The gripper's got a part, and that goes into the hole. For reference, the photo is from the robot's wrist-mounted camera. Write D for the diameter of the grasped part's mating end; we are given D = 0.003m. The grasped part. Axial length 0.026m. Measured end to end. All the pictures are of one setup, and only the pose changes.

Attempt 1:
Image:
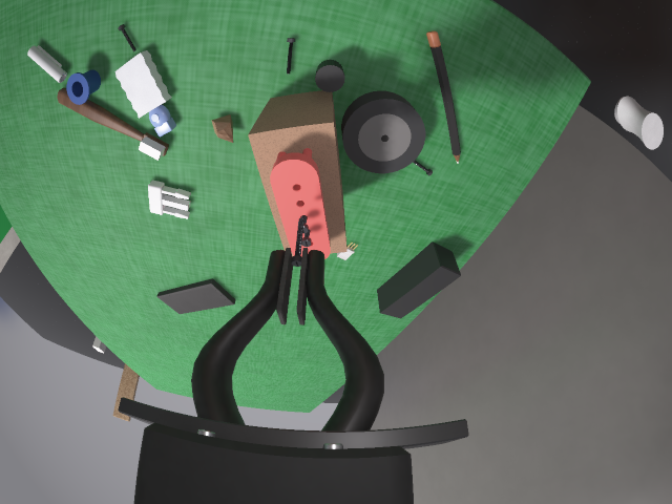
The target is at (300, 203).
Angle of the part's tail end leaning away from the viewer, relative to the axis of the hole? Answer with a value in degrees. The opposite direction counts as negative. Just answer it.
9

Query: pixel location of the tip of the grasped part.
(301, 219)

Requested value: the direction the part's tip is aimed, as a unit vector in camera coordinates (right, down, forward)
[0.01, -0.84, 0.54]

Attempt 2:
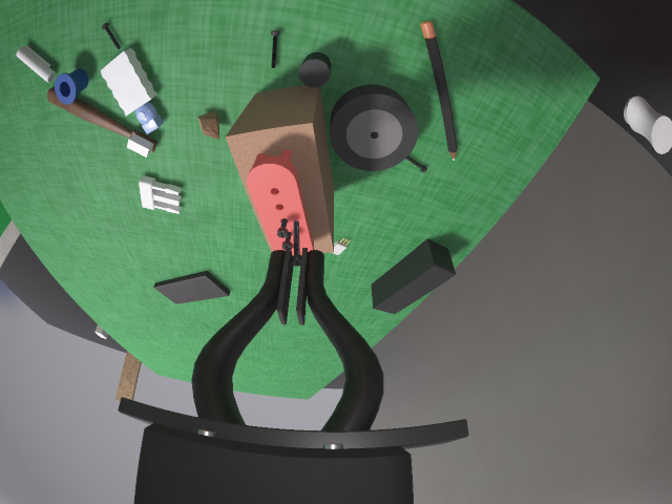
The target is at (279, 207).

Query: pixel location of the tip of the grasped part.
(296, 222)

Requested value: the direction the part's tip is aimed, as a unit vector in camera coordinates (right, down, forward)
[-0.11, -0.78, 0.61]

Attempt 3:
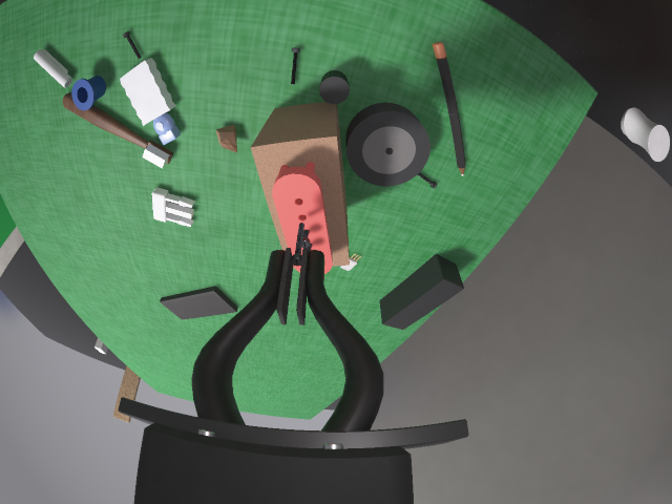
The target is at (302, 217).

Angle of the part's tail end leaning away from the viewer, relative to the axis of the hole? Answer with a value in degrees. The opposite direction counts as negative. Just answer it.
0

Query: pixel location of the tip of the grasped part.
(301, 224)

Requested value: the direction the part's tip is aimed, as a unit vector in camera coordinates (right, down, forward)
[0.00, -0.73, 0.68]

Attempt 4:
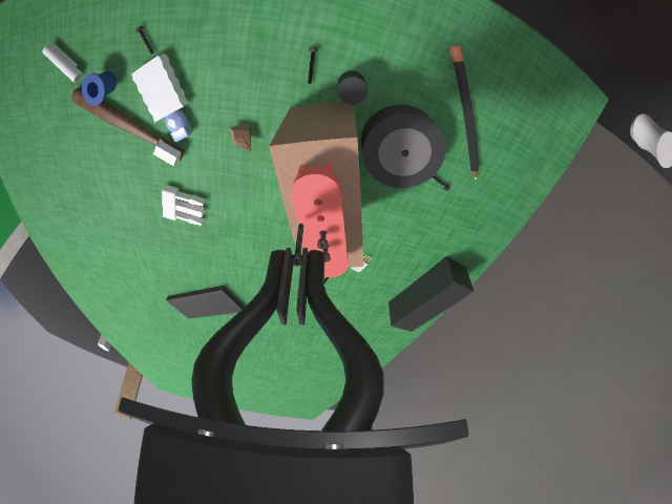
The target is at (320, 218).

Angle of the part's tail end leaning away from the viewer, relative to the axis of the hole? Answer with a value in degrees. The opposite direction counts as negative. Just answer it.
-2

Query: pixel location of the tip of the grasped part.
(301, 225)

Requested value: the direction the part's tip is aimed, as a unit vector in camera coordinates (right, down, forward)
[-0.02, -0.71, 0.70]

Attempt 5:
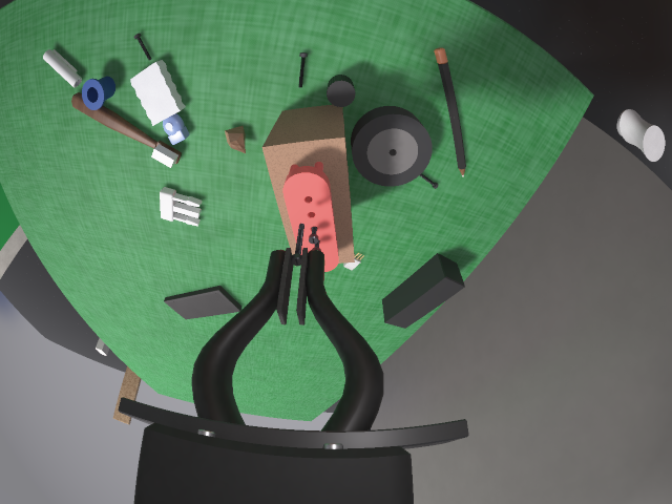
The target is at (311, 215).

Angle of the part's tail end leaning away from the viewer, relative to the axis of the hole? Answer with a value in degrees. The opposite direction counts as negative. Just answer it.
0

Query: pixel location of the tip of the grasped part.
(301, 225)

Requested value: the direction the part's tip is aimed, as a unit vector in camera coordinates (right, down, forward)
[0.00, -0.72, 0.69]

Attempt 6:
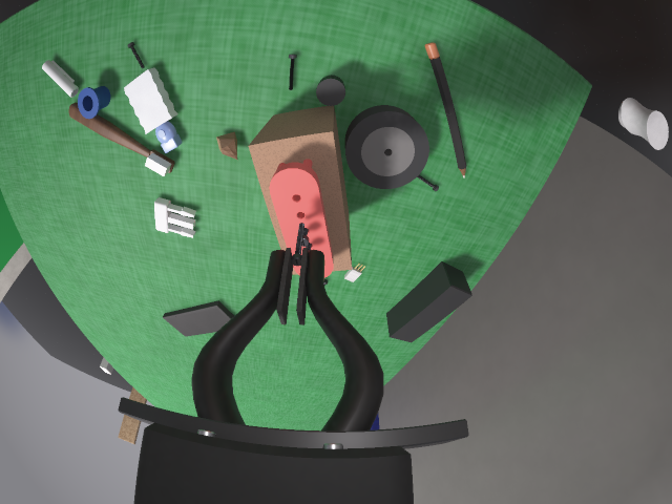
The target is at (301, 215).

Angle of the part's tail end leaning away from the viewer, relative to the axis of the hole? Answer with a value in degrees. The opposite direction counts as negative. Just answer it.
5

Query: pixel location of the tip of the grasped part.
(301, 224)

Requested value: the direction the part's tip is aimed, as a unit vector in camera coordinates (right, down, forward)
[0.00, -0.73, 0.68]

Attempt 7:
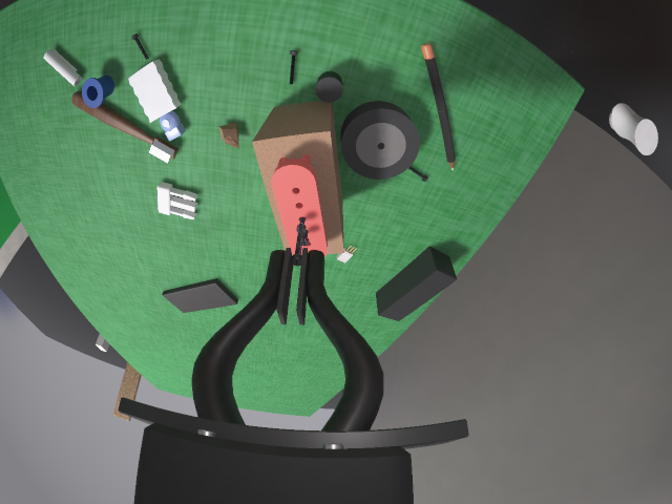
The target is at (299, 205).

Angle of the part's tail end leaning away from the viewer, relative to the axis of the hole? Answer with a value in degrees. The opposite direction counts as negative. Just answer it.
0

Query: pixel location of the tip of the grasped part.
(301, 224)

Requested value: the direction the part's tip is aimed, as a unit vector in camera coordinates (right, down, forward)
[0.00, -0.73, 0.68]
